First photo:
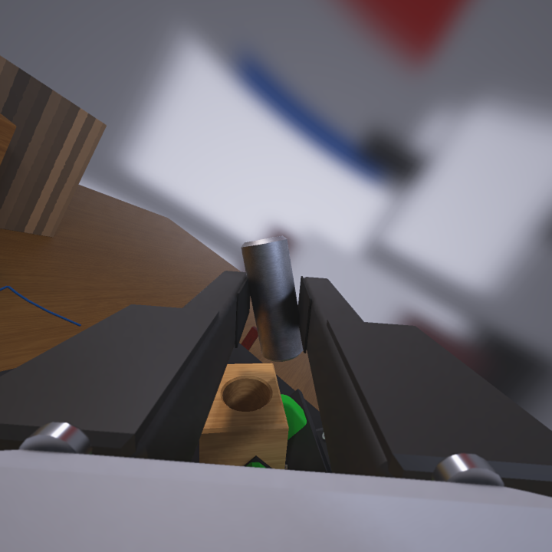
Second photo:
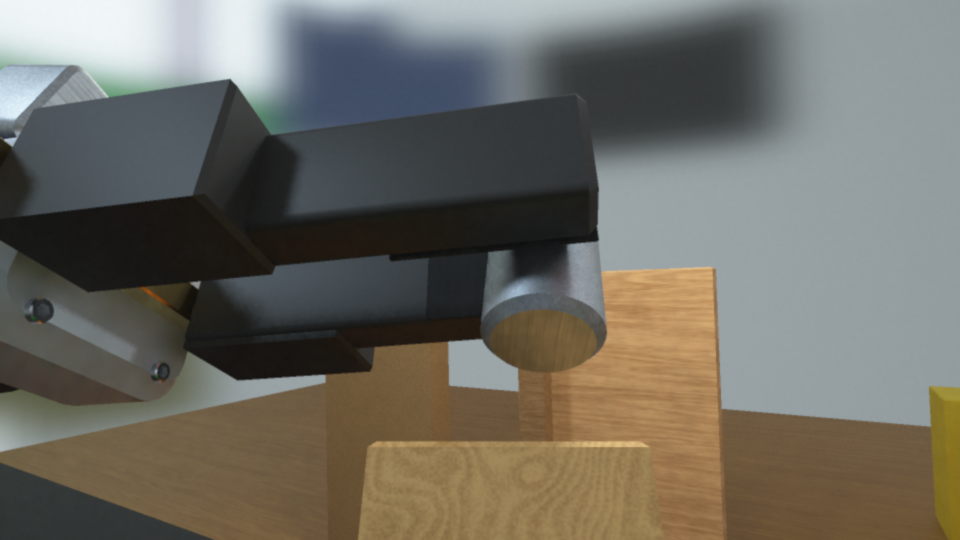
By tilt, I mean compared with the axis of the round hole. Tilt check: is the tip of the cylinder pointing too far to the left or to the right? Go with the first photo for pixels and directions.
right

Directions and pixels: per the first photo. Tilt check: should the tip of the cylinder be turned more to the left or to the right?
left

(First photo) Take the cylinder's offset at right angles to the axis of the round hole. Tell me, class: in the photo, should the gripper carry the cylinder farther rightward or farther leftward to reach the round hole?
It should carry it farther leftward.

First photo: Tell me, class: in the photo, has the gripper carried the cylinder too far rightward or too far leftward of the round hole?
It has carried it too far rightward.

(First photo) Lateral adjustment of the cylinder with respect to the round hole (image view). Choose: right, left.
Left

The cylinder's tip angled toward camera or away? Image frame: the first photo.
toward

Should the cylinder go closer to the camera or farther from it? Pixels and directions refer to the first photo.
Closer
